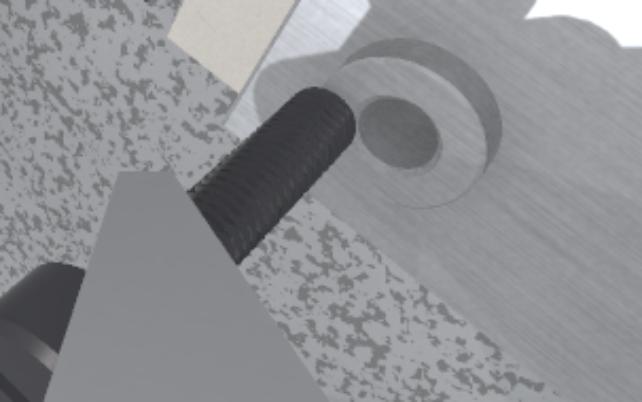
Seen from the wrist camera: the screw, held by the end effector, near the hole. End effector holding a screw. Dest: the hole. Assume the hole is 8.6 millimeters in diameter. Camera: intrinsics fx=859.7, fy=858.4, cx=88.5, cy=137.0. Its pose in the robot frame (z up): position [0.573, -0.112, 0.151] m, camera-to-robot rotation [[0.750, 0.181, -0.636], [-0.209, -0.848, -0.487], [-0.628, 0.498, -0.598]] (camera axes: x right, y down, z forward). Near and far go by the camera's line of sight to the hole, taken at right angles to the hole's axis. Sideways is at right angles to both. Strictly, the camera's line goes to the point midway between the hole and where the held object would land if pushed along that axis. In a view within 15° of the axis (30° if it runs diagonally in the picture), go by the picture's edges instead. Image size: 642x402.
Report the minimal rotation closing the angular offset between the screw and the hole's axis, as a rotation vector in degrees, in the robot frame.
[2, 0, 0]
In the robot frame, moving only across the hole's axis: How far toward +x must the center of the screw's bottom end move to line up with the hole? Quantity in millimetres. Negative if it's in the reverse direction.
6.5
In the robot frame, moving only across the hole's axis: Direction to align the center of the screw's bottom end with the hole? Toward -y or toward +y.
-y
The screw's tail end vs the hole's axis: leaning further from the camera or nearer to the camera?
nearer
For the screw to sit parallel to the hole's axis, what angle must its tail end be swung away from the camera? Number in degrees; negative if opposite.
1.8
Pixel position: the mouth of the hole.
[394, 137]
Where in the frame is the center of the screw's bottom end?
[322, 118]
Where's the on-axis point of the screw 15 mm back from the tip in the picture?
[250, 190]
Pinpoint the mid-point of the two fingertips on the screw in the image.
[140, 261]
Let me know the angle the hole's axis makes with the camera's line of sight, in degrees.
39.3
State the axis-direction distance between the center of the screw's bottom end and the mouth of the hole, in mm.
2.8
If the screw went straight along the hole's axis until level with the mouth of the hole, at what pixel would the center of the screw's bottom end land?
[334, 106]
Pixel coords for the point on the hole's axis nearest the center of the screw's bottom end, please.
[382, 150]
